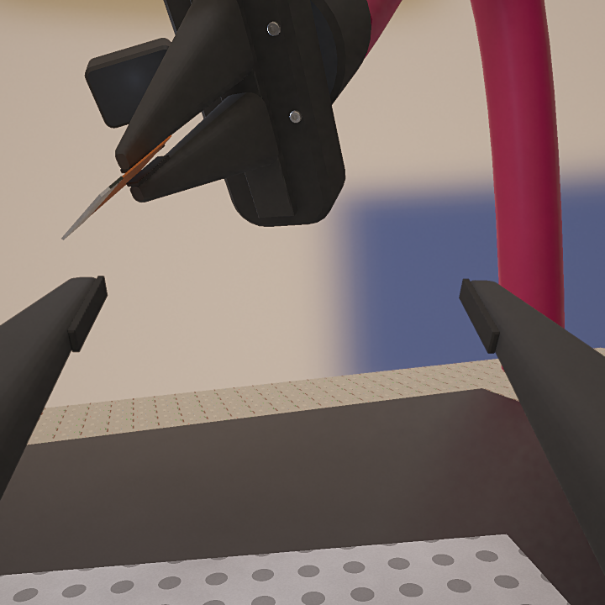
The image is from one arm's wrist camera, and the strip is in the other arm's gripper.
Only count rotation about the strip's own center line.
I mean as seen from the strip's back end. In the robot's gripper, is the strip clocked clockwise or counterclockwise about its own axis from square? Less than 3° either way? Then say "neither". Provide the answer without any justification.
Clockwise

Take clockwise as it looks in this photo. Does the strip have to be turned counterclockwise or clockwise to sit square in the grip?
Clockwise
